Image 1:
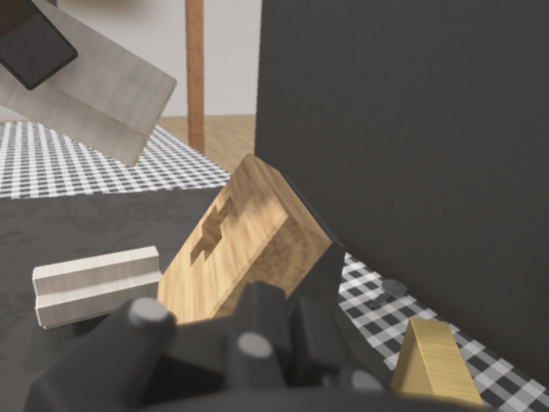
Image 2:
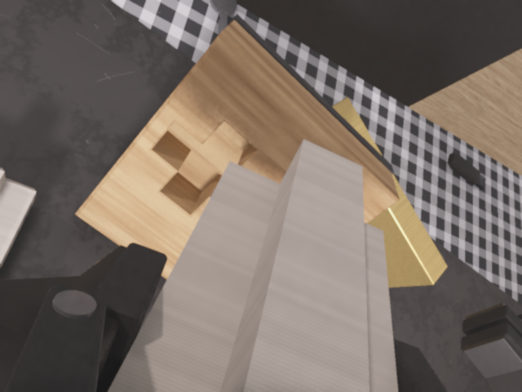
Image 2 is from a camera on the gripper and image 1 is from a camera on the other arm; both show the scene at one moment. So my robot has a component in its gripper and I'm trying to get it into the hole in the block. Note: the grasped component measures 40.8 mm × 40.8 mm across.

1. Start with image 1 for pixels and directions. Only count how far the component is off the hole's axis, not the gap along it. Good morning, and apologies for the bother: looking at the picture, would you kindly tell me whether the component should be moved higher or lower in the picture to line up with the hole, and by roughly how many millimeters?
Lower, by 31.3 mm
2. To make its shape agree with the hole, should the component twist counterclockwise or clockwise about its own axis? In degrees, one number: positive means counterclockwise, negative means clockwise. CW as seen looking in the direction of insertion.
-19
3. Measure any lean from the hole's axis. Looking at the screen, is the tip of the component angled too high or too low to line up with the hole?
Too high
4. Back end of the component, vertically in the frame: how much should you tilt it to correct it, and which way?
3°, up
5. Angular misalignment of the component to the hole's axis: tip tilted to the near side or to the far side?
Near side
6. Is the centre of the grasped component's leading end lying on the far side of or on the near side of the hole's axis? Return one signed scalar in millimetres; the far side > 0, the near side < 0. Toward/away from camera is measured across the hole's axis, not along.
-26.2
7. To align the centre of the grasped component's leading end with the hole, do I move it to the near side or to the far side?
Far side
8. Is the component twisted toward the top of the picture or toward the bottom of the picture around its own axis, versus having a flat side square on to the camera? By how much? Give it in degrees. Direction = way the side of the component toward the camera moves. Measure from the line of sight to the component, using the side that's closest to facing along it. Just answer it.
7° up
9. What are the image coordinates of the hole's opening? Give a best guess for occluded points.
(209, 230)
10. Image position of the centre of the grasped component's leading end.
(155, 126)
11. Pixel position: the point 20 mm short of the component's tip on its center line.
(109, 101)
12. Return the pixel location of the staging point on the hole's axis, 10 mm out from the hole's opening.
(194, 222)
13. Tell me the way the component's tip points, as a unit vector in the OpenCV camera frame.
[0.83, 0.42, 0.37]
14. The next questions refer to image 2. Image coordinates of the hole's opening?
(205, 172)
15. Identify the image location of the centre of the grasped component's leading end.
(295, 215)
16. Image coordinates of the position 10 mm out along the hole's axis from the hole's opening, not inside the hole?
(199, 184)
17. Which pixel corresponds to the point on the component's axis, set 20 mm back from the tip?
(284, 269)
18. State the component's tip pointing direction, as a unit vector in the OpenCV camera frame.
[0.19, -0.54, 0.82]
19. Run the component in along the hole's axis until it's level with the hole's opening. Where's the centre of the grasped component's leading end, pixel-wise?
(303, 134)
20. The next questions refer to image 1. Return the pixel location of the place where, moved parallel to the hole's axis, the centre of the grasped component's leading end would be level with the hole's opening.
(253, 185)
